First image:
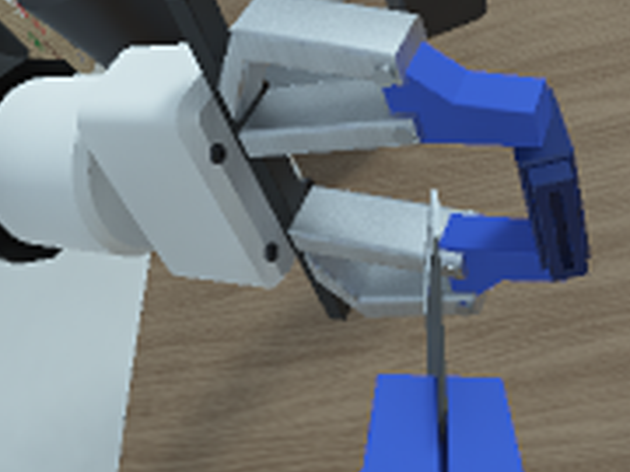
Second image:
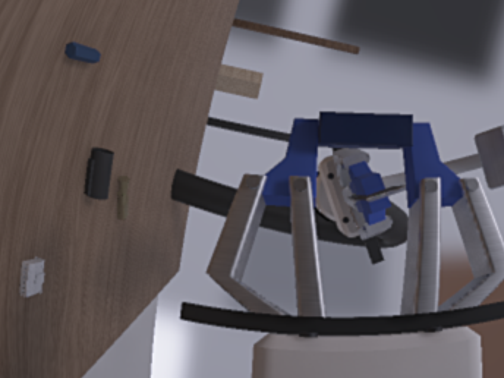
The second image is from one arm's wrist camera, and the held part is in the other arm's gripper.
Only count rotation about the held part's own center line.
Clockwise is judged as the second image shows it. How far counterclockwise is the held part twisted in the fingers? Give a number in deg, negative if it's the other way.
-3
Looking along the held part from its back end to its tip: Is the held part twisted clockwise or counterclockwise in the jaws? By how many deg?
Counterclockwise, 3 deg
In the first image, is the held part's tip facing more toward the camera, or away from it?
Away
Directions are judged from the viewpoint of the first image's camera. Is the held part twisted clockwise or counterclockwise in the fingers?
Counterclockwise
